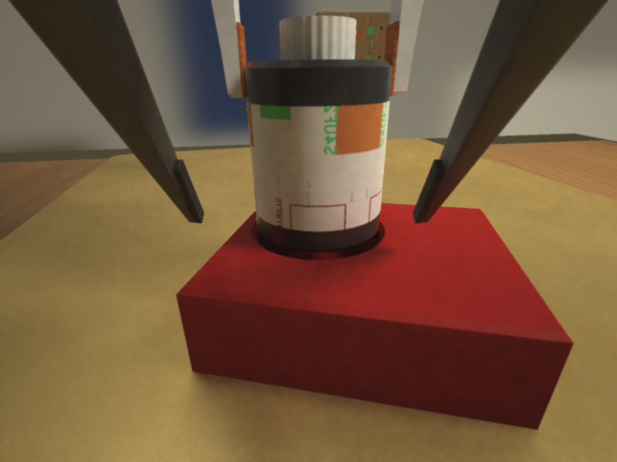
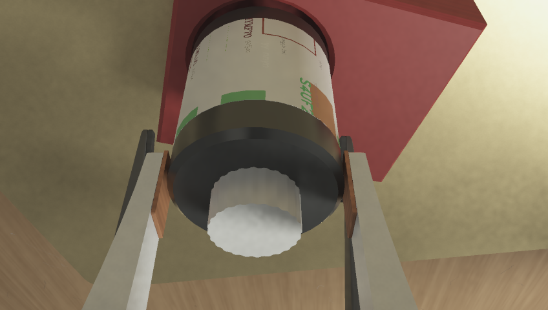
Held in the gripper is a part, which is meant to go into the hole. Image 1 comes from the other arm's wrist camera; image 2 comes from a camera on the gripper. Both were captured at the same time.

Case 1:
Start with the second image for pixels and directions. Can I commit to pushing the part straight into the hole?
Yes. It's lined up and straight, so slide it straight in.
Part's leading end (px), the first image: (317, 226)
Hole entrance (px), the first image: (317, 227)
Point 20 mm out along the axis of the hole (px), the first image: (317, 181)
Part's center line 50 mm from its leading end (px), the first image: (317, 99)
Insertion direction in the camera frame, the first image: [0.01, 0.91, 0.42]
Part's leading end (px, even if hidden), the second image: (260, 65)
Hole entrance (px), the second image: (260, 65)
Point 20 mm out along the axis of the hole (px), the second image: (259, 100)
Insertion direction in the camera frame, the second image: [0.00, -0.73, 0.68]
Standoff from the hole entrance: 0 mm
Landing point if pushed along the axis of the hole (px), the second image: (260, 64)
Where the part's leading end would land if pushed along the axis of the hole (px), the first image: (317, 226)
